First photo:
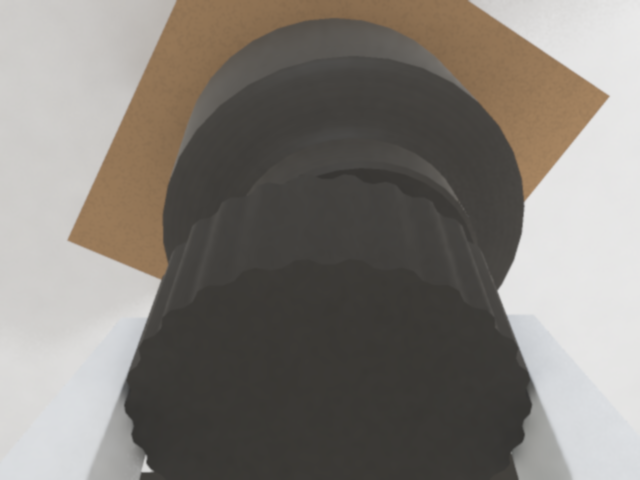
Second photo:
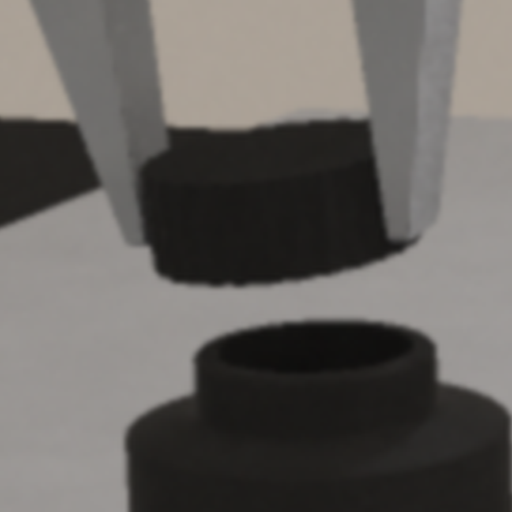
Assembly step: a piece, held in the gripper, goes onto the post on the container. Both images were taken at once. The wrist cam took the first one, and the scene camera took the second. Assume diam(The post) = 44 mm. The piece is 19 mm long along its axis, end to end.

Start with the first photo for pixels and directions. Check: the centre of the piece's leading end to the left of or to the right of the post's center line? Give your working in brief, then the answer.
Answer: Leading end at (326, 323), post at (355, 280)
Gap along the axis ≈ 16.8 mm
Pushed straight on, it lands at (318, 262)
Its miss has a component of 33.2 px to the left
Scale that way ≈ 5.81 px/mm
Offset = 33.2 / 5.81 = 5.7 mm
So: left

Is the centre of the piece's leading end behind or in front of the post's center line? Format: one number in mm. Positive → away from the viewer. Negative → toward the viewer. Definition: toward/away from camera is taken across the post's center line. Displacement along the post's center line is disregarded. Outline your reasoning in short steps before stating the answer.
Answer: The first photo: leading end at (326, 323), post at (355, 280)
The second photo: leading end at (288, 250), post at (314, 347)
Let g be the gap along the axis, d the offset away from the first photo's camera, and s the offset to the right in the first photo
s ≈ -5.7 mm
In the first photo it looks 5.3 mm out along the axis: 0.56 g + 0.82 d + 0.04 s = 5.3
In the second photo it looks 17.9 mm out along the axis: 0.97 g - 0.24 d - 0.07 s = 17.9
Solving: g = 16.9 mm, d = -4.8 mm
So: -4.8

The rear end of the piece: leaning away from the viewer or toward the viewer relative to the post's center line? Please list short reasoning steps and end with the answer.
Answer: Leading end at (326, 323)
10 mm back along its center line: (327, 372)
If it were straight, that would be at (333, 369)
The difference has a component of 2.2 px away from the viewer
At about 5.7 px/mm, that's 2.2 / 5.7 = 0.4 mm
Its rear end leans asin(0.4 / 10) = 2° that way, so its leading end points toward the viewer
So: away

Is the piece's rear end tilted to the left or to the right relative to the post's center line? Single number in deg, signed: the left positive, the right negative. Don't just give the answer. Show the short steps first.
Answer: Leading end at (326, 323)
10 mm back along its center line: (327, 372)
If it were straight, that would be at (333, 369)
The difference has a component of 6.3 px to the left
At about 7.49 px/mm, that's 6.3 / 7.49 = 0.8 mm
Its rear end leans asin(0.8 / 10) = 5° that way, so its leading end points to the right
So: 5
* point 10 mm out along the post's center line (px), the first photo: (363, 314)
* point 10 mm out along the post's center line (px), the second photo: (312, 294)
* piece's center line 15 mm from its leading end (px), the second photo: (277, 170)
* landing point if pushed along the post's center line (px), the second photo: (292, 340)

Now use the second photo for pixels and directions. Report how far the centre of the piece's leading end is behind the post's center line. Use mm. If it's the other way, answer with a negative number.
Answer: 6.4

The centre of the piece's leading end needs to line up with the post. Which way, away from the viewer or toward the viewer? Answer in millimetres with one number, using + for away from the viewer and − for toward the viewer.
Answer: -6.4
